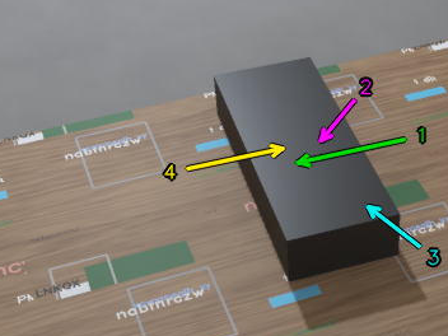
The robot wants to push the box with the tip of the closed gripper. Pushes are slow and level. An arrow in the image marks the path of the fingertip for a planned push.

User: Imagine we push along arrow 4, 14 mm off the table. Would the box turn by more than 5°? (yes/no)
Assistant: yes
